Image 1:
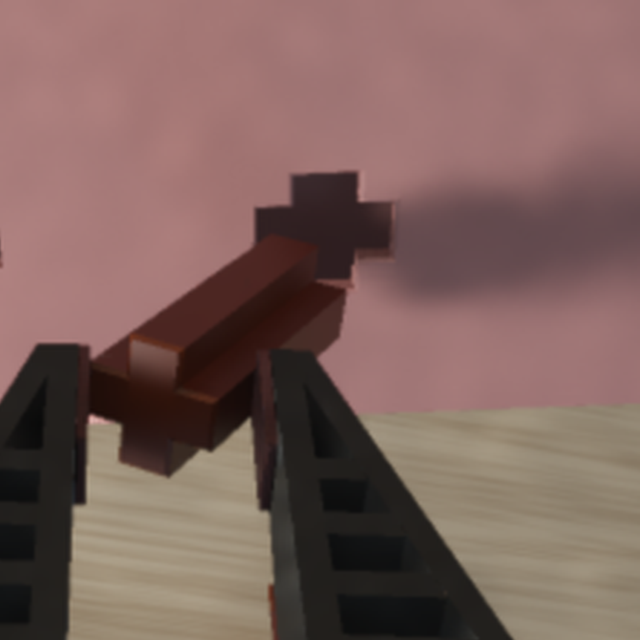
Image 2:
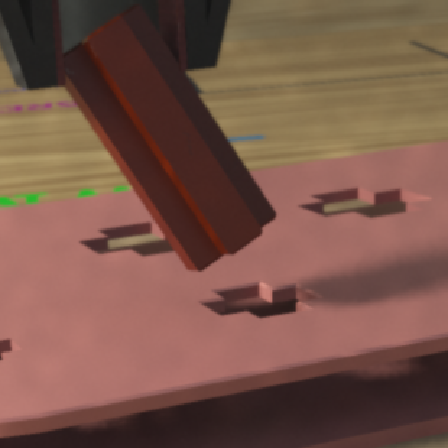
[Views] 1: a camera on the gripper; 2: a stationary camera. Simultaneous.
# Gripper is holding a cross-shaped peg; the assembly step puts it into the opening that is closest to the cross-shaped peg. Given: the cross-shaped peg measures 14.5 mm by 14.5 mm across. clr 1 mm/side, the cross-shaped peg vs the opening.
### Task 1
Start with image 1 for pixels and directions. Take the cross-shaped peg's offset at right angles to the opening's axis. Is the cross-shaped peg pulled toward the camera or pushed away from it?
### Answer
pushed

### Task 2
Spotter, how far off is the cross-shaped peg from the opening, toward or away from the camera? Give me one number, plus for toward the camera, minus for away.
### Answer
-1.3 mm

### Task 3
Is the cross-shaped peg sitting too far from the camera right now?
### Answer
Yes

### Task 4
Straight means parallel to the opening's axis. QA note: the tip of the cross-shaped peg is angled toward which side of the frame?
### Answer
Right

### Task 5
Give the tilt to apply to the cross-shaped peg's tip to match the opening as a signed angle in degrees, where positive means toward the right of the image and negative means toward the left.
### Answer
-23°

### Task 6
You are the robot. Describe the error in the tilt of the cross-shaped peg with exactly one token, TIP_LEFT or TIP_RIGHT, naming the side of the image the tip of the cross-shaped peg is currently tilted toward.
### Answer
TIP_RIGHT

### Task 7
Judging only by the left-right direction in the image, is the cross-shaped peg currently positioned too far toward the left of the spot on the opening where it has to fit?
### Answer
Yes

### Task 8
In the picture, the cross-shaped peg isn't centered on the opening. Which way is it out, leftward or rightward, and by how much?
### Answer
Leftward, 5.3 mm

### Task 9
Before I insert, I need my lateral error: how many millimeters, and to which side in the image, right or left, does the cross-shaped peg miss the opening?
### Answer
5.3 mm, left

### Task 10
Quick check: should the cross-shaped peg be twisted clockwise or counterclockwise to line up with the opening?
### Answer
counterclockwise

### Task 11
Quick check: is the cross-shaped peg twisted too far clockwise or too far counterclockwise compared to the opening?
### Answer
clockwise

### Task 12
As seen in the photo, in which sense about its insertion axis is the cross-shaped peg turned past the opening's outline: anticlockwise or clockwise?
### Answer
clockwise

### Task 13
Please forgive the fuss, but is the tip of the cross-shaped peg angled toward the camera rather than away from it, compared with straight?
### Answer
No
